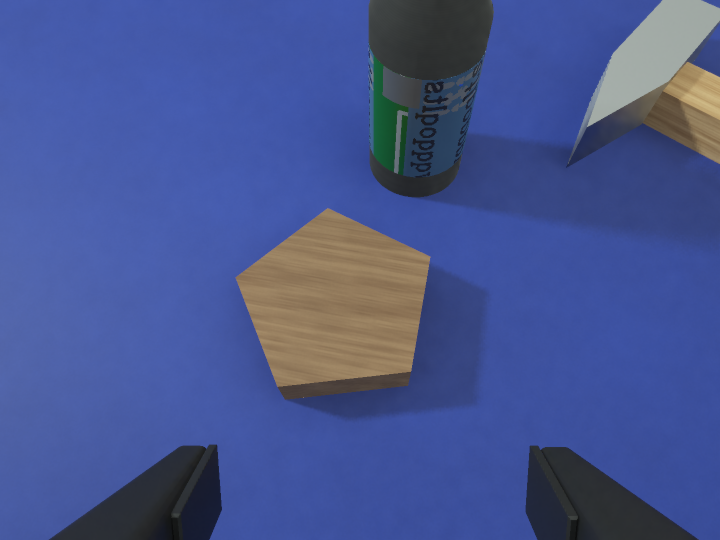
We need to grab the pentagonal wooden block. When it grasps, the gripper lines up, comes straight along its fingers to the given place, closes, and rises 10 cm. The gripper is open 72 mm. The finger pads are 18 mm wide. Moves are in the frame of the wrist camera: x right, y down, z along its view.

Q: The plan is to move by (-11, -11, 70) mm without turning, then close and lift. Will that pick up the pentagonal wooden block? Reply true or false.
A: true

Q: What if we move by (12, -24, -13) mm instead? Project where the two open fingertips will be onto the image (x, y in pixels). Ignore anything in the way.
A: (259, 388) and (601, 389)

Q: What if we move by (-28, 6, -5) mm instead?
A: (92, 512) and (409, 514)

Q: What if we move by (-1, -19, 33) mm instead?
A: (244, 370) and (487, 371)
